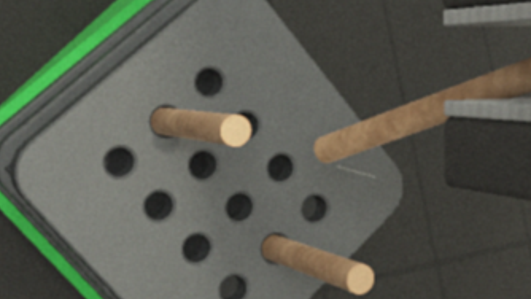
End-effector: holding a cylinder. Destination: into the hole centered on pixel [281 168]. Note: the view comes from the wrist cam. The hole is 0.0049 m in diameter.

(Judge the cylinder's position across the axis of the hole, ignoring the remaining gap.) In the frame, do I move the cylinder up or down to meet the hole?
down
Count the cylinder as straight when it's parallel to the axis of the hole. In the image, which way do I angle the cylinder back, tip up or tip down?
Tip up
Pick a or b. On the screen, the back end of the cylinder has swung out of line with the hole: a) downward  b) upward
b
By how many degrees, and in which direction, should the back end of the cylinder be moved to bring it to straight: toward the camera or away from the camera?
11.3°, toward the camera
